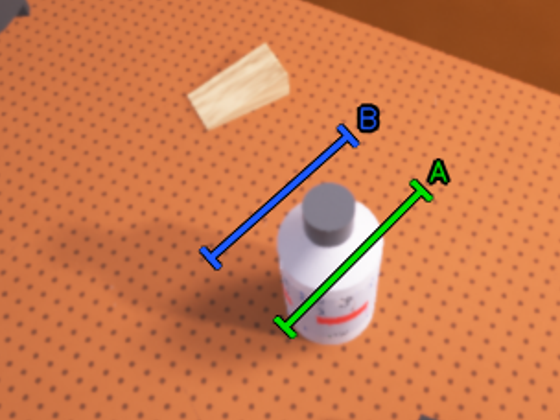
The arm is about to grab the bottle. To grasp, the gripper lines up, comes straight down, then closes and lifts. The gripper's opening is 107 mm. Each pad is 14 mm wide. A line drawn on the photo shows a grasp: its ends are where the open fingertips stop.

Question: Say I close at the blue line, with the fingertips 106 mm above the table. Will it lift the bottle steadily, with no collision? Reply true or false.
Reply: false
